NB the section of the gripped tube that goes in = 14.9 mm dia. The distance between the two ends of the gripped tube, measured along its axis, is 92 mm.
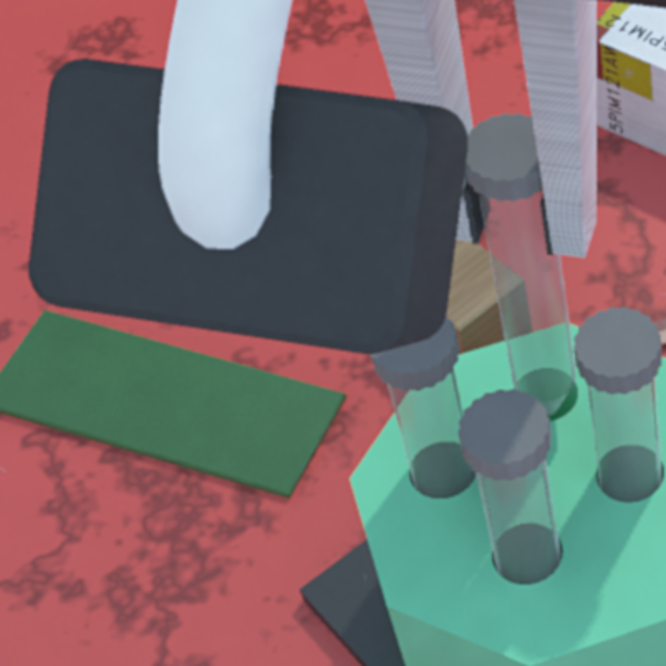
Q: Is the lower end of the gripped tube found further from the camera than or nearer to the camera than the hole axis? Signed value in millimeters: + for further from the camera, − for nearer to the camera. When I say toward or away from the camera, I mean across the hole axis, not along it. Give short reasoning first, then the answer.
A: Bottom at x=549, y=408, hole at x=545, y=394
Gap along the axis ≈ 1.3 mm
Pushed straight in, it lands at x=549, y=411
Its miss has a component of 17.8 px nearer to the camera
Scale that way ≈ 3.4 px/mm
Offset = 17.8 / 3.4 = 5.2 mm
=> -5.2

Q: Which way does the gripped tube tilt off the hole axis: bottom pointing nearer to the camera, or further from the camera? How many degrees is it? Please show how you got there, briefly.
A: Bottom at x=549, y=408
50 mm back along its center line: x=528, y=277
If it were straight, that would be at x=529, y=277
The difference has a component of 0.2 px further from the camera
At about 3.55 px/mm, that's 0.2 / 3.55 = 0.1 mm
Its top leans asin(0.1 / 50) = 0° that way
=> 0°

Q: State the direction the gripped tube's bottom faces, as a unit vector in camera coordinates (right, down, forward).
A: [0.03, 0.64, 0.77]

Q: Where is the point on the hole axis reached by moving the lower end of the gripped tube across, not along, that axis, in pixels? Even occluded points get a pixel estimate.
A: x=544, y=391
